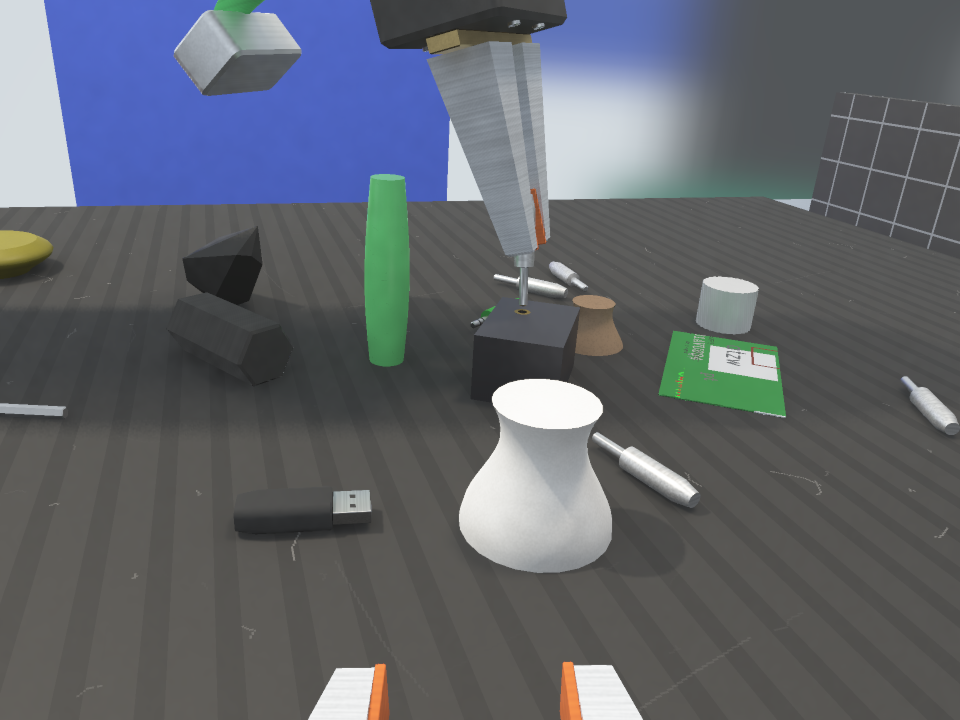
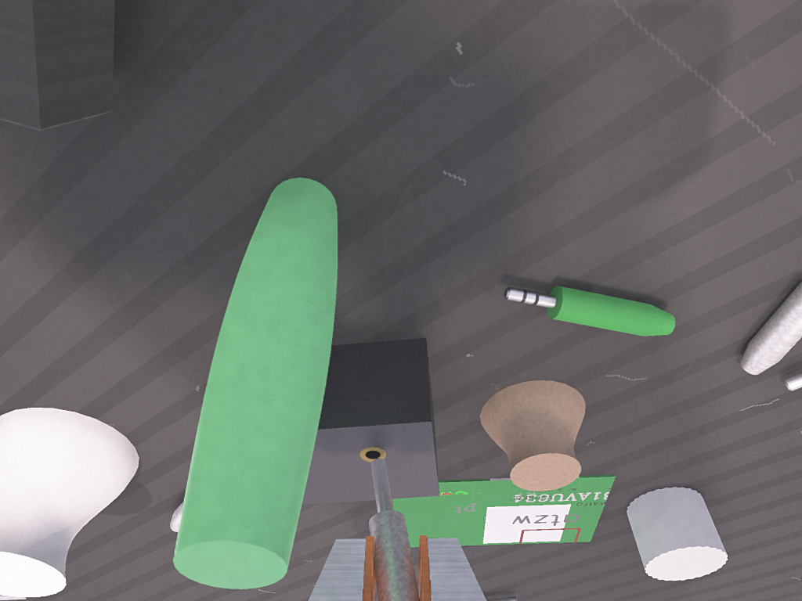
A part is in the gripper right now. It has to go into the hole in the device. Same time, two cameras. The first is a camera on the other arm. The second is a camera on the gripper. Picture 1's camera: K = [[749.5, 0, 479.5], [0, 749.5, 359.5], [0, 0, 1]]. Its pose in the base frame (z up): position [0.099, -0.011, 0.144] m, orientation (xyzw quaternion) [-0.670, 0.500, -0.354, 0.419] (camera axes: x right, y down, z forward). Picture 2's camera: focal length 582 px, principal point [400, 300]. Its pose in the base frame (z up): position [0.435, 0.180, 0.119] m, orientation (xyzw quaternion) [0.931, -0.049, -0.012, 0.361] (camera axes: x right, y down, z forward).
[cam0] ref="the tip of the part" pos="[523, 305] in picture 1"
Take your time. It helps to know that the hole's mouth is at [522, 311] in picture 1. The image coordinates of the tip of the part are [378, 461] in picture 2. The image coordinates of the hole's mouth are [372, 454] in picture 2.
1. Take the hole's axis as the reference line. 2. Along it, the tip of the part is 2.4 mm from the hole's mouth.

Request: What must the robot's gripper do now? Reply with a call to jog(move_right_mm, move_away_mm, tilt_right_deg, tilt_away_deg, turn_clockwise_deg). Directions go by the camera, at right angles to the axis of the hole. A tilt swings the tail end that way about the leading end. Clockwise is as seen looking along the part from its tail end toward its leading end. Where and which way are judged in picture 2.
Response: jog(-1.4, 0.4, -8, 6, 0)
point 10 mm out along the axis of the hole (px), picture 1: [524, 290]
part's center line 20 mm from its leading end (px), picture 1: [524, 261]
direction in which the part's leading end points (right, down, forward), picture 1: [-0.01, 0.97, 0.24]
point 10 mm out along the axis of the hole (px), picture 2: [372, 488]
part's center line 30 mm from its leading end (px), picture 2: [394, 568]
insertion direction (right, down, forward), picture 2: [-0.01, -0.67, 0.74]
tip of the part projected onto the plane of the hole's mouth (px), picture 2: [378, 453]
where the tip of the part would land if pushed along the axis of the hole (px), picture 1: [522, 310]
